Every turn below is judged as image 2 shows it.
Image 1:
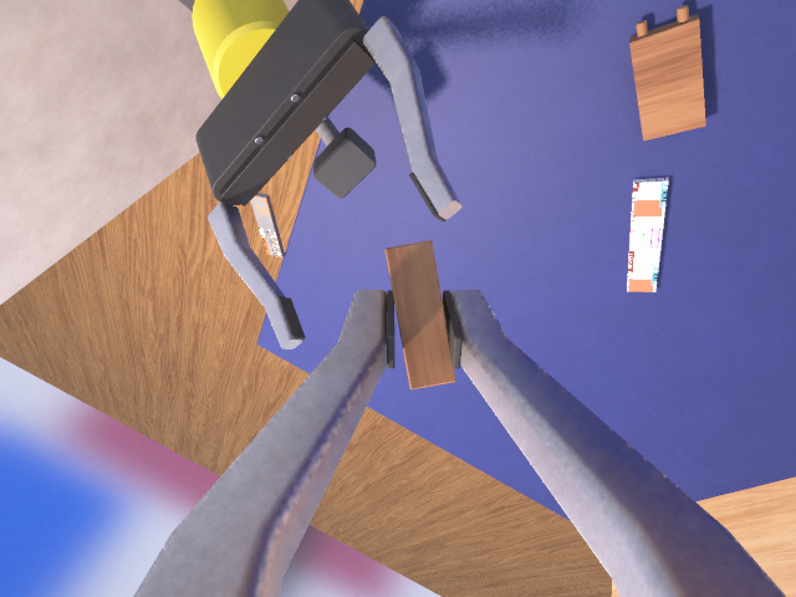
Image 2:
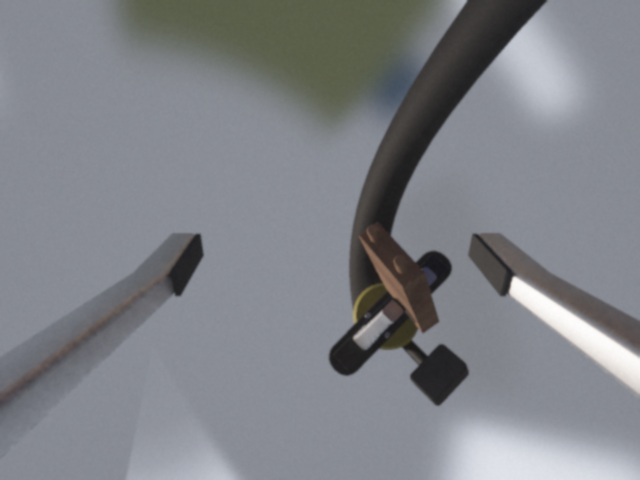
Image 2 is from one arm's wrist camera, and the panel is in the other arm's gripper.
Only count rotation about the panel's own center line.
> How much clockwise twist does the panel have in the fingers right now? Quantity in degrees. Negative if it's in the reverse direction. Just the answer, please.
+10.3
